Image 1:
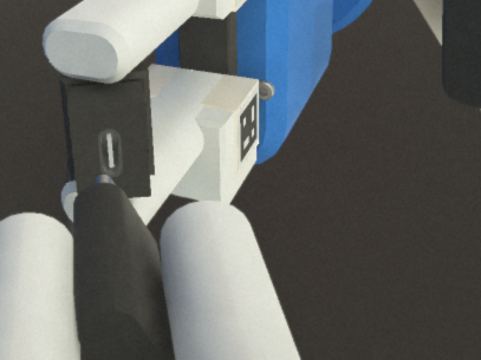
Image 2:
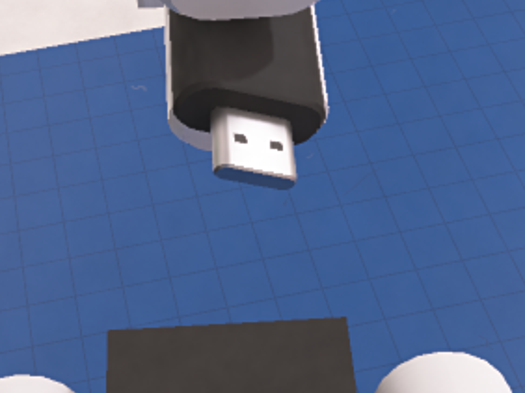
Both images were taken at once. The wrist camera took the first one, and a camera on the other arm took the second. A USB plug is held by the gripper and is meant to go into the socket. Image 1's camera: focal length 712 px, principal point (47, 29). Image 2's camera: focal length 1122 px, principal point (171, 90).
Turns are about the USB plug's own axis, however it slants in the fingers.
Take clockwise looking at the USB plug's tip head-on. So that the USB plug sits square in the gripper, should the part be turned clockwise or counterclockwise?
Counterclockwise

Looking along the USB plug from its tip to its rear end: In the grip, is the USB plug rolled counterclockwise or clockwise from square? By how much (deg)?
Clockwise, 24°
